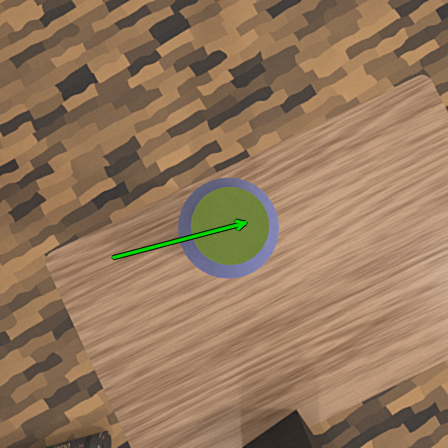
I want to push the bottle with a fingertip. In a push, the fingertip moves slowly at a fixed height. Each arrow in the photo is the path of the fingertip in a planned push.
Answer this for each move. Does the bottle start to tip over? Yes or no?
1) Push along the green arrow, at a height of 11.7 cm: Yes
